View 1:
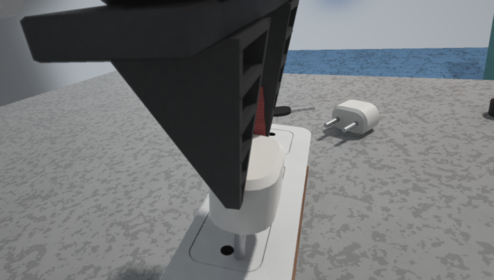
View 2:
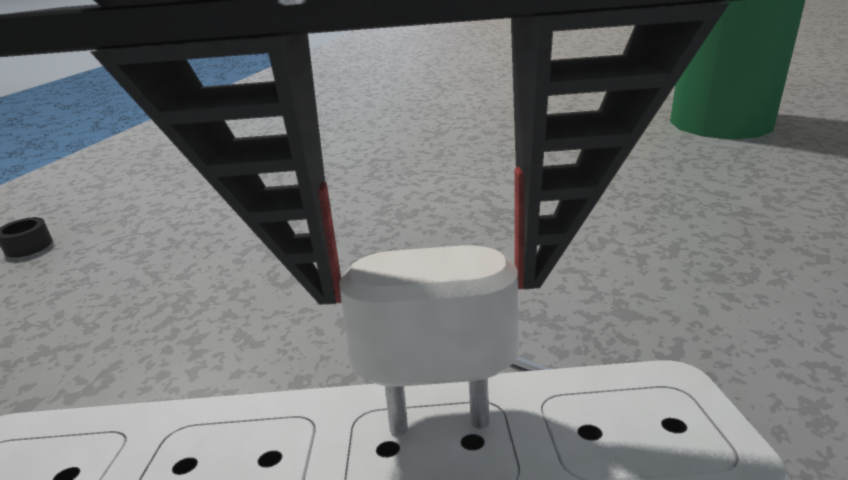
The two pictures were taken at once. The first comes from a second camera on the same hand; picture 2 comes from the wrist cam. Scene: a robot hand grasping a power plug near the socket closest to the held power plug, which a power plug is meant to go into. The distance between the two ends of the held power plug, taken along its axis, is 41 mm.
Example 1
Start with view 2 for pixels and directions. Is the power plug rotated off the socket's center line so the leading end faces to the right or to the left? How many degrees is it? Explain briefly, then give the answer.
Leading end at [439, 427]
30 mm back along its center line: [430, 311]
If it were straight, that would be at [430, 312]
The difference has a component of 0.2 px to the right
At about 4.64 px/mm, that's 0.2 / 4.64 = 0.0 mm
Its back end leans asin(0.0 / 30) = 0° that way
So: 0 degrees
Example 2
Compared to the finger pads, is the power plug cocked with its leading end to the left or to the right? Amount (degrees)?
0 degrees
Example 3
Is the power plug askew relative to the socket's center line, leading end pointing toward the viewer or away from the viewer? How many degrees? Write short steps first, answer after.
If it were straight, the power plug would be seen about 52° from end-on
It's seen about 52° from end-on
Its back end leans 52 - 52 = 0°
So: 0 degrees
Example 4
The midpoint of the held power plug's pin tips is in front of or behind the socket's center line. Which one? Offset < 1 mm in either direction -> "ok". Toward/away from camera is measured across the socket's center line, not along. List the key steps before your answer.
View 2: leading end at [439, 427], socket at [430, 445]
View 1: leading end at [245, 240], socket at [233, 234]
Let g be the gap along the axis, d the offset away from view 2's camera, and s the offset to the right in view 2
s ≈ 2.5 mm
In view 2 it looks 3.8 mm out along the axis: 0.77 g + 0.64 d - 0.01 s = 3.8
In view 1 it looks 4.9 mm across the axis (right is positive): 0.97 d - 0.25 s = 4.9
Solving: g = 0.2 mm, d = 5.7 mm
So: behind
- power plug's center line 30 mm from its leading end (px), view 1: [248, 180]
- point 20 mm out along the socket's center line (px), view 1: [234, 195]
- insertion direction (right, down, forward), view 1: [-0.03, 0.89, 0.46]
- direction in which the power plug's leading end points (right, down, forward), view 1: [-0.04, 0.89, 0.46]
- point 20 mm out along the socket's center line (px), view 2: [423, 368]
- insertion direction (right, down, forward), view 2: [0.07, 0.94, 0.34]
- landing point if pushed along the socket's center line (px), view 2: [439, 428]
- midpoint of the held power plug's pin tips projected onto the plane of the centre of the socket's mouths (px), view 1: [245, 240]
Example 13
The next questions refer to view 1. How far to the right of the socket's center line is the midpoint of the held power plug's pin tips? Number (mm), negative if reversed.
5.0
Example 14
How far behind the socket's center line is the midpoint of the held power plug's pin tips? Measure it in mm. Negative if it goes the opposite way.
-3.7
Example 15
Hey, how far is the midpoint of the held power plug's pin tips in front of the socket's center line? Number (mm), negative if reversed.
3.7
